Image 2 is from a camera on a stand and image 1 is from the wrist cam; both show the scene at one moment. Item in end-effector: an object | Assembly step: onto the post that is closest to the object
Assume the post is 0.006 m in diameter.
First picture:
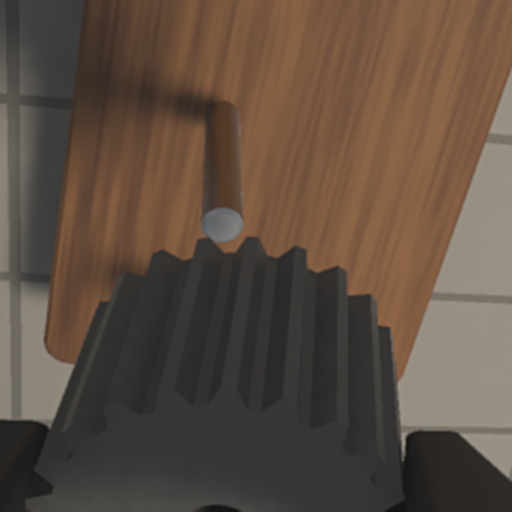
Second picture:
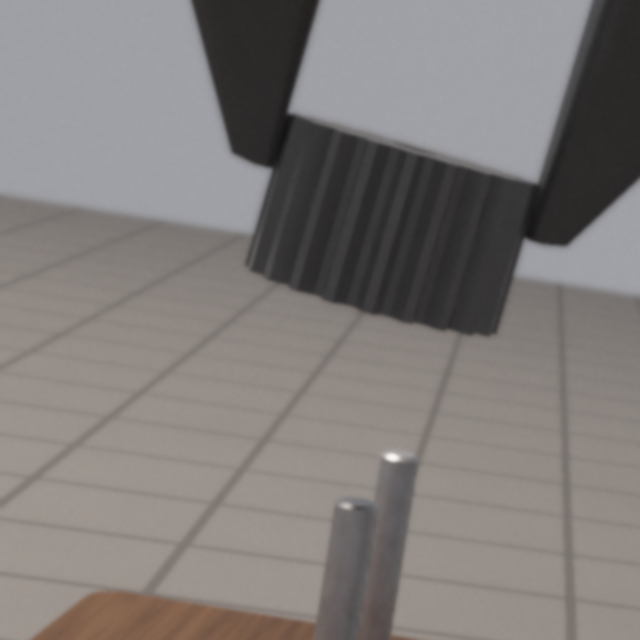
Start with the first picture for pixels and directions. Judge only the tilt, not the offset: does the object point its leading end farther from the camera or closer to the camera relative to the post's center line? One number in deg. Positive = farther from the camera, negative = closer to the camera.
-1
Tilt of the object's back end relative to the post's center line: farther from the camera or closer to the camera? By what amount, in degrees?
farther, 1 degree
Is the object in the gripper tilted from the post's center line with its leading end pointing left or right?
right
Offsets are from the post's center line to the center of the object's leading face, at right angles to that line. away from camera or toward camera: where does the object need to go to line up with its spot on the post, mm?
away from camera, 1.0 mm
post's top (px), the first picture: (222, 227)
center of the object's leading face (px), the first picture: (242, 361)
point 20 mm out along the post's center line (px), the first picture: (221, 321)
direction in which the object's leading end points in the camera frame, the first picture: [0.00, -0.46, 0.89]
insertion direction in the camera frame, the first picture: [-0.12, -0.45, 0.88]
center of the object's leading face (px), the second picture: (372, 299)
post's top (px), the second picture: (357, 501)
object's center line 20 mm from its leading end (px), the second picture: (412, 158)
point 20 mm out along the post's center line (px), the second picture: (380, 359)
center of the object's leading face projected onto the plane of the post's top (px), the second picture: (340, 500)
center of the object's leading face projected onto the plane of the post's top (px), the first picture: (238, 221)
